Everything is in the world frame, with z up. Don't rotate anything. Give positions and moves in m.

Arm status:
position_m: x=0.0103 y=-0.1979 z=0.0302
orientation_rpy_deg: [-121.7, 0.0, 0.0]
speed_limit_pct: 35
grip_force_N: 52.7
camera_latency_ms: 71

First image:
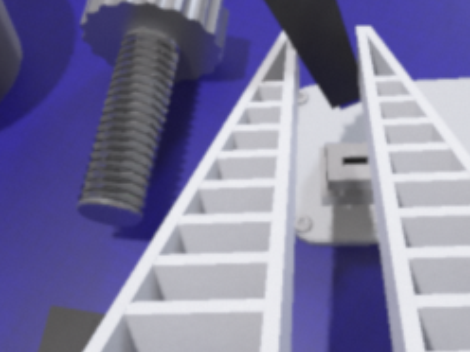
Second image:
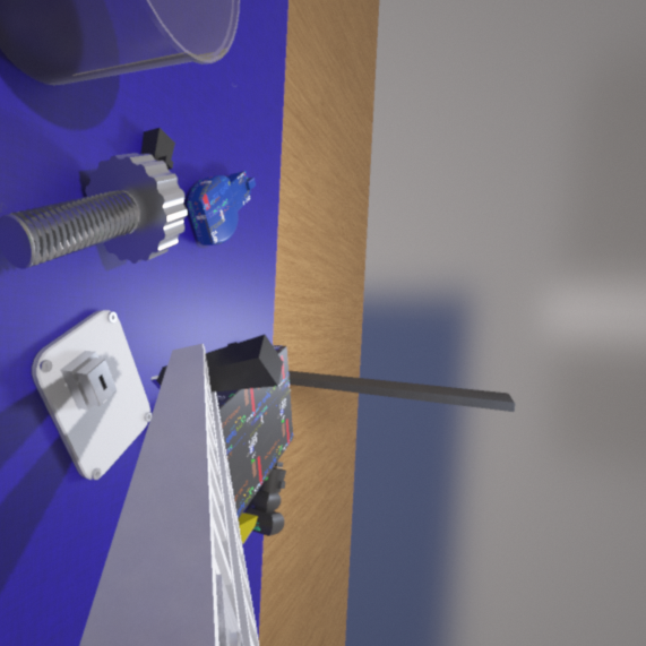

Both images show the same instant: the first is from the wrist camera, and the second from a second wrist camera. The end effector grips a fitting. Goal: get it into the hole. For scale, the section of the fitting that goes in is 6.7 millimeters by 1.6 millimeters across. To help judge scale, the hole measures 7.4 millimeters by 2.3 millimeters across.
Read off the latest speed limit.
35%

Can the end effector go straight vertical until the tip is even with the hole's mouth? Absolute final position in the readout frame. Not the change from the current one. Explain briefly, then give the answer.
Now at x=0.0103 y=-0.1979 z=0.0302
Move by x=0.0000 y=0.0000 z=-0.0285
x: 0.0103 + 0.0000 = 0.0103
y: -0.1979 + 0.0000 = -0.1979
z: 0.0302 - 0.0285 = 0.0017
=> x=0.0103 y=-0.1979 z=0.0017

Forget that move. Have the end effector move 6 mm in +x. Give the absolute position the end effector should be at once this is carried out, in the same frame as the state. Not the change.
x=0.0163 y=-0.1979 z=0.0302
